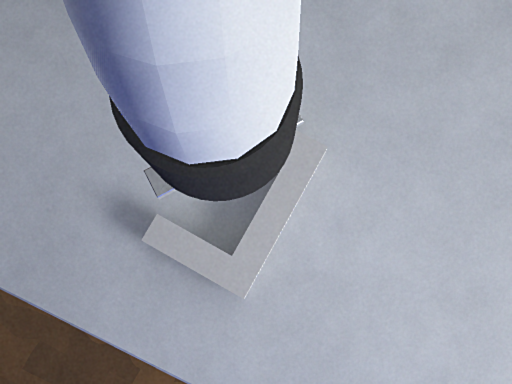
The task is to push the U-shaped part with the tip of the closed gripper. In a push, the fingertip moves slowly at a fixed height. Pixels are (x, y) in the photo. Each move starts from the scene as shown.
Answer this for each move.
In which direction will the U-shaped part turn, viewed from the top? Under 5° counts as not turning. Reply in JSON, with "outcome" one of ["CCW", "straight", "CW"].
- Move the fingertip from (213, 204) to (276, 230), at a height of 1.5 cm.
{"outcome": "CCW"}
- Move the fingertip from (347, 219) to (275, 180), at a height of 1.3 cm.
{"outcome": "CCW"}
